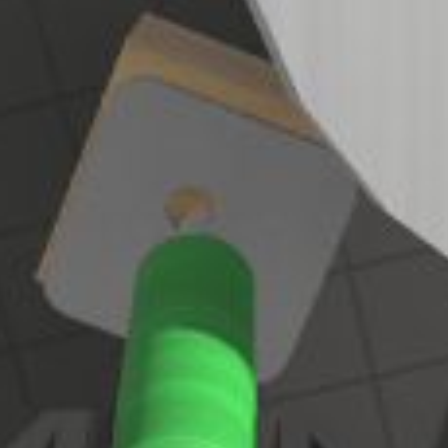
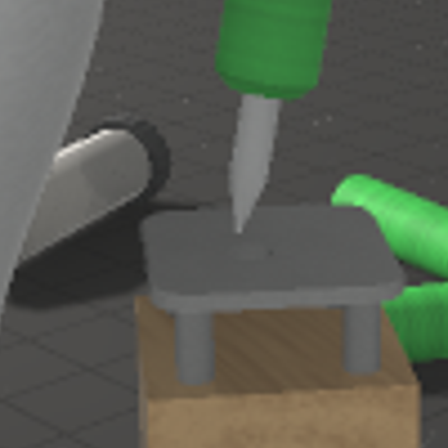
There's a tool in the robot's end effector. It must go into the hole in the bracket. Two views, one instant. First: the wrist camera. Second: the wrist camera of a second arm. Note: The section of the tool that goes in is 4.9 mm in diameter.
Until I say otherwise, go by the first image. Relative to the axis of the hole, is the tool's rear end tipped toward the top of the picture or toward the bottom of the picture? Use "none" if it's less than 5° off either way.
down

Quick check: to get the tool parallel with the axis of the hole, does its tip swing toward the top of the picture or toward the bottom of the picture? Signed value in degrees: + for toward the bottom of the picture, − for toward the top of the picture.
12

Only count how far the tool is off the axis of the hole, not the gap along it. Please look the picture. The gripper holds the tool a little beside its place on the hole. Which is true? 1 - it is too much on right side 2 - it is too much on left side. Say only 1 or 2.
1

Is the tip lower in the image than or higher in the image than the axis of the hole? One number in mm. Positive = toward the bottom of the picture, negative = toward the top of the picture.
-0.9
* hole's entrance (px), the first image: (190, 209)
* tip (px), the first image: (200, 207)
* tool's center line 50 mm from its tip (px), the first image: (184, 428)
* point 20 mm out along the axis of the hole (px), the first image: (182, 250)
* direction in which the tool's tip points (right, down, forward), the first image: [0.00, -0.48, 0.88]
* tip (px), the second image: (238, 232)
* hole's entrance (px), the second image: (249, 252)
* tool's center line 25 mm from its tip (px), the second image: (270, 47)
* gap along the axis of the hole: 2.6 mm
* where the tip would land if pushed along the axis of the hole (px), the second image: (239, 250)
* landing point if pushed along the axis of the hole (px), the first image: (201, 202)

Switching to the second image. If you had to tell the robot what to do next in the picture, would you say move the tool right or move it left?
I'd say move it right.

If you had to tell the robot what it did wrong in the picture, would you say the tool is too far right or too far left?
I'd say it's too far left.

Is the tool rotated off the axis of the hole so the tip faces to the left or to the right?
left

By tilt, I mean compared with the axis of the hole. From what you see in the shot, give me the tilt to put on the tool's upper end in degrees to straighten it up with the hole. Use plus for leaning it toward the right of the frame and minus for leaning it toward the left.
-10°
